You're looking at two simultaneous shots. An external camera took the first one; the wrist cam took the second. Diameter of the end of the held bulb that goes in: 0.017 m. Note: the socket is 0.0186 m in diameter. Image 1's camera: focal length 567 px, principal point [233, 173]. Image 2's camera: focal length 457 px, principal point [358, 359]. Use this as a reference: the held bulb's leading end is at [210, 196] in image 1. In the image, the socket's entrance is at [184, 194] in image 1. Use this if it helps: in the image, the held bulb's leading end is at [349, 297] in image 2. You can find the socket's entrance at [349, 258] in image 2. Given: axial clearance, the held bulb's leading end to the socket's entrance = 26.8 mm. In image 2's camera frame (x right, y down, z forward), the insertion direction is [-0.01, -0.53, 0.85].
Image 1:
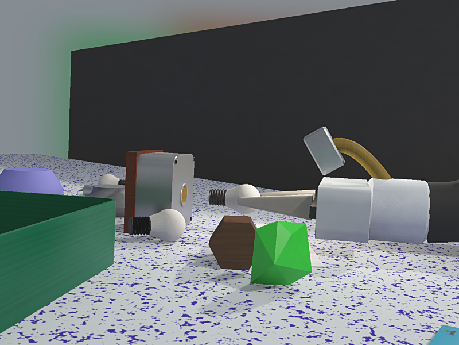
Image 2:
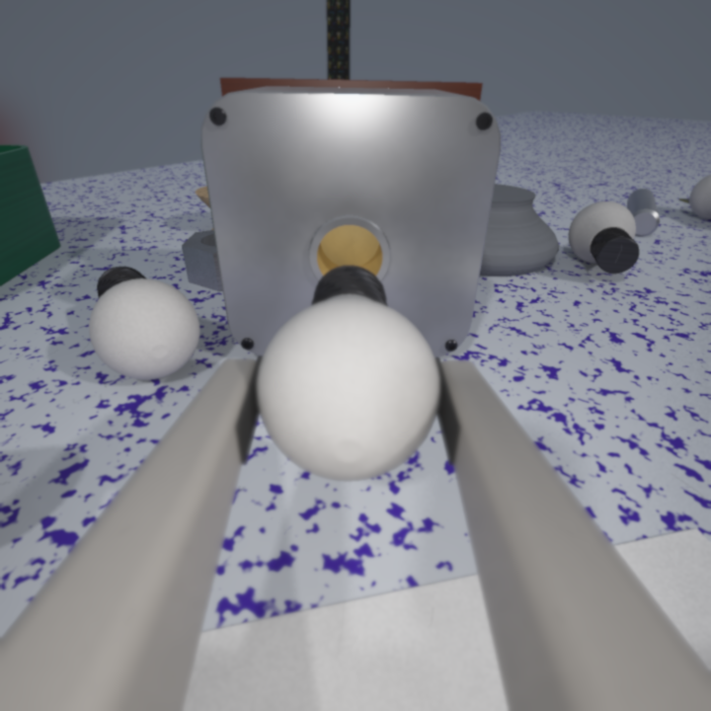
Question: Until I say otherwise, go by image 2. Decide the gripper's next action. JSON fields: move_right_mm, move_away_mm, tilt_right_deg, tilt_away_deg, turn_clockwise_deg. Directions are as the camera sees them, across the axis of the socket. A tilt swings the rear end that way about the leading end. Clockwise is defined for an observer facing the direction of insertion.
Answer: {"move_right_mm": 0.0, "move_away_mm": 0.0, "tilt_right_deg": 0, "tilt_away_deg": 0, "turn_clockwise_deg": 0}
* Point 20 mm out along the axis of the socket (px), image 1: [203, 196]
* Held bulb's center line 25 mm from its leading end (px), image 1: [234, 198]
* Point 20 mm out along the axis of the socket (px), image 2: [349, 286]
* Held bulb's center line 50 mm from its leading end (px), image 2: [348, 448]
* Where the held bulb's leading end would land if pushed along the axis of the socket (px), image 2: [349, 258]
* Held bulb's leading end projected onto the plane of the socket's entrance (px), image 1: [184, 194]
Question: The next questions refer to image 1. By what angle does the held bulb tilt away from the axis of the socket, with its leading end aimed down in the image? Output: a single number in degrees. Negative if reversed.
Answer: 0.0
